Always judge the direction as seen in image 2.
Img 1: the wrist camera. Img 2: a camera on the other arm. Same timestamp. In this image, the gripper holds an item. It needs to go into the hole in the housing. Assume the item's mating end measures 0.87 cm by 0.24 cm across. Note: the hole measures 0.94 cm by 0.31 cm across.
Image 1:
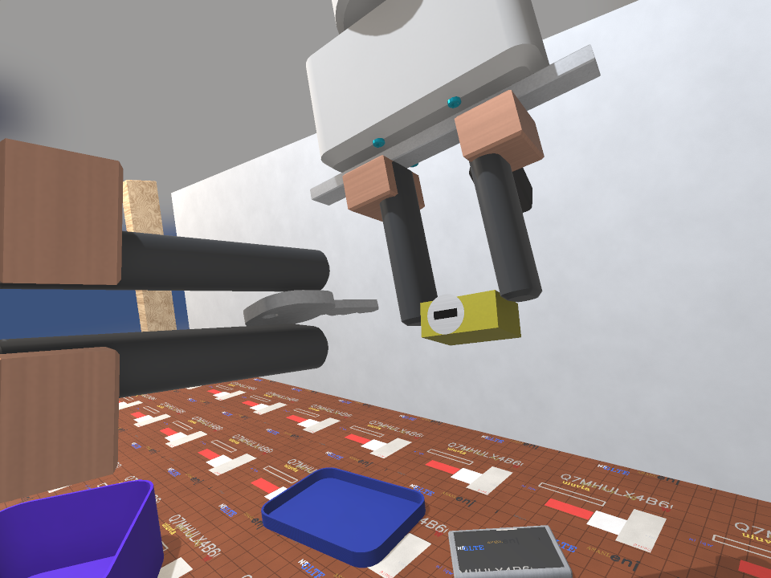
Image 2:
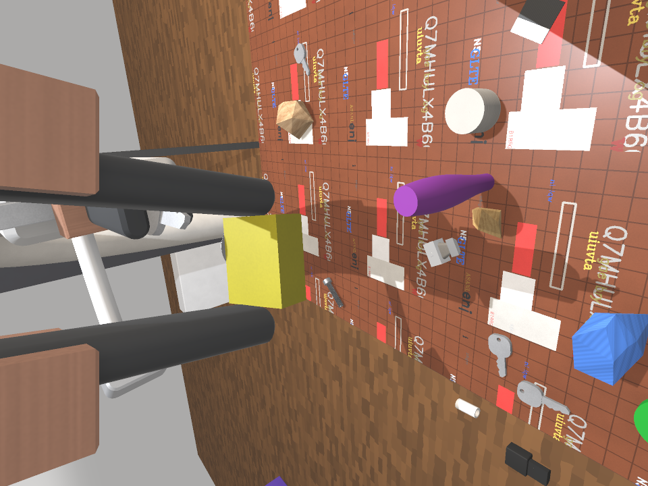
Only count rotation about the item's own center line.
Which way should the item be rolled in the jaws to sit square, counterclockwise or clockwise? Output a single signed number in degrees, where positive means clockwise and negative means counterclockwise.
-20
